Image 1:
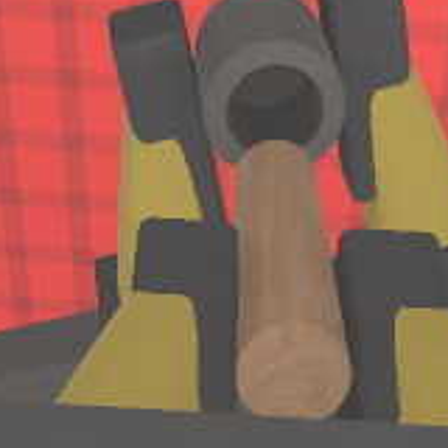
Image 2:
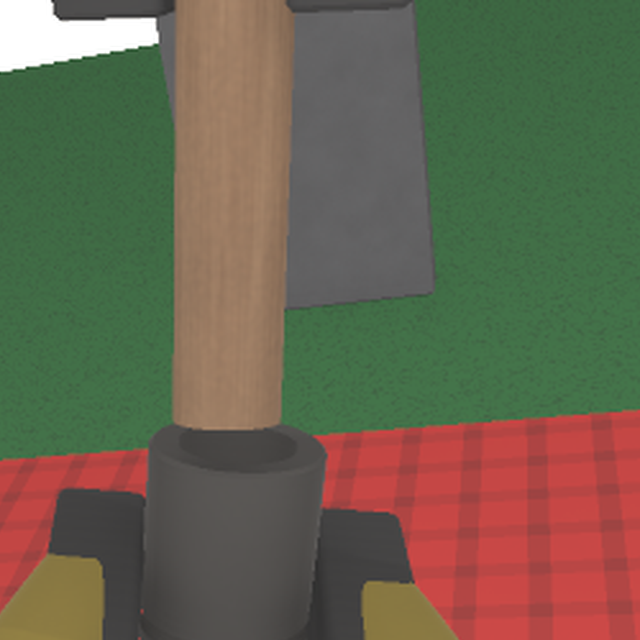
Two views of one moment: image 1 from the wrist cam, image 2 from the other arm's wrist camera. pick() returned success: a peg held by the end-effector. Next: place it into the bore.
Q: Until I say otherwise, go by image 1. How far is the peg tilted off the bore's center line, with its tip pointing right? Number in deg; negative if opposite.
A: 2
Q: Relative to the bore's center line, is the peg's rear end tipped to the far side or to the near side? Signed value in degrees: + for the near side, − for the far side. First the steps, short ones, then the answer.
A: Tip at [274, 179]
50 mm back along its center line: [290, 344]
If it were straight, that would be at [330, 405]
The difference has a component of 65.8 px to the near side
At about 9.59 px/mm, that's 65.8 / 9.59 = 6.9 mm
Its rear end leans asin(6.9 / 50) = 8° that way, so its tip points to the far side
So: 8
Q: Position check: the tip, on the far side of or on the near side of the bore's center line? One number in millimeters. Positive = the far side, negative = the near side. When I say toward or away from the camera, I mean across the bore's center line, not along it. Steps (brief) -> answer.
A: Image 1: tip at [274, 179], bore at [274, 111]
Image 2: tip at [226, 420], bore at [237, 443]
Let g be the gap along the axis, d the offset away from image 1's camera, and s the offset to the right in image 1
s ≈ -2.0 mm
In image 1 it looks 7.6 mm out along the axis: 0.37 g + 0.93 d + 0.01 s = 7.6
In image 2 it looks 2.0 mm out along the axis: 0.95 g - 0.32 d + 0.04 s = 2.0
Solving: g = 4.4 mm, d = 6.5 mm
So: 6.5
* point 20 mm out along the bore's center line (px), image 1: [293, 179]
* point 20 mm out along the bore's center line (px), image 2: [255, 226]
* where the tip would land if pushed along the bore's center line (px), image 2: [223, 466]
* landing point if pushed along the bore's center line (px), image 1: [271, 164]
